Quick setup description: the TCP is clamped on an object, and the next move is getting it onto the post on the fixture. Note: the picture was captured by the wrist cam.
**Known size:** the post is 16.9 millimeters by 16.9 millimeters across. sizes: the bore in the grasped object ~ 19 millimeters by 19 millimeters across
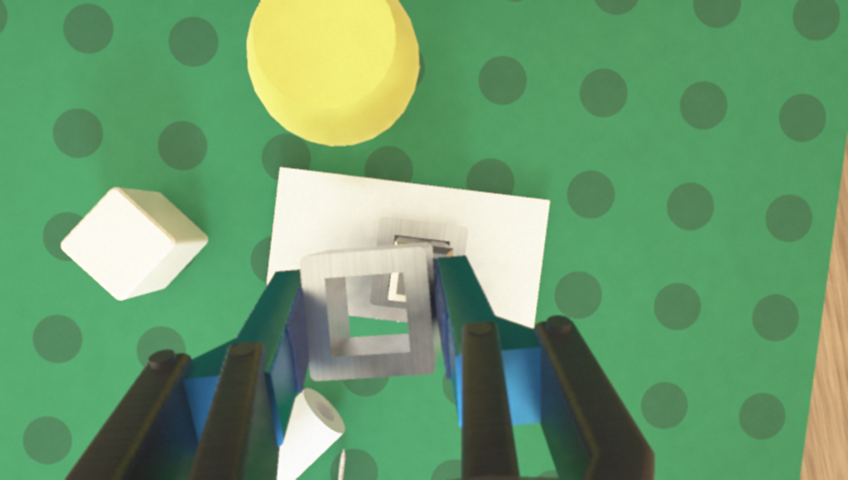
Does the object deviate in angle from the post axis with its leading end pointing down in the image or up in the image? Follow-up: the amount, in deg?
1 degree up
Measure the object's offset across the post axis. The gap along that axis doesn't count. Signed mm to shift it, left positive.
-11 mm
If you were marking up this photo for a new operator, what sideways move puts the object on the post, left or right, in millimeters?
Right, 11 mm
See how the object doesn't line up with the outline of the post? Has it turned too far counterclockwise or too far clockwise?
counterclockwise
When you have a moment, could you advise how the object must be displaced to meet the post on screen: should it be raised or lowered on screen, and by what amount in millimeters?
Raised, 7 mm
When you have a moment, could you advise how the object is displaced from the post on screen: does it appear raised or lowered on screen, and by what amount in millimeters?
Lowered, 7 mm
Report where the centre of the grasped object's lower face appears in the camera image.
(381, 301)
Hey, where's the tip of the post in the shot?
(421, 274)
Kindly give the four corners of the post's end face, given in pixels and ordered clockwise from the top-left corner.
(401, 249), (446, 254), (440, 299), (395, 294)
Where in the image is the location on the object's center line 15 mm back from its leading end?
(371, 310)
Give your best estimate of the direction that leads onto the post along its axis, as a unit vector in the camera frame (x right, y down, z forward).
[-0.02, -0.03, 1.00]
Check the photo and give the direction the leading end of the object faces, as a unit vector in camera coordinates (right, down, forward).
[0.09, -0.05, 0.99]
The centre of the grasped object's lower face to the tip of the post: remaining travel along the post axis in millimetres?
Hard to tell when looking along the axis: about 0 to 17 mm. A side view would settle it.
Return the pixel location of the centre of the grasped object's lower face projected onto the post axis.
(421, 276)
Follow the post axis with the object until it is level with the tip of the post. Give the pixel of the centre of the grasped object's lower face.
(382, 298)
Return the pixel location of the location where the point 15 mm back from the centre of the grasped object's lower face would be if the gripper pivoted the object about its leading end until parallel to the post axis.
(378, 309)
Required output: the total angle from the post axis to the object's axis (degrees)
7
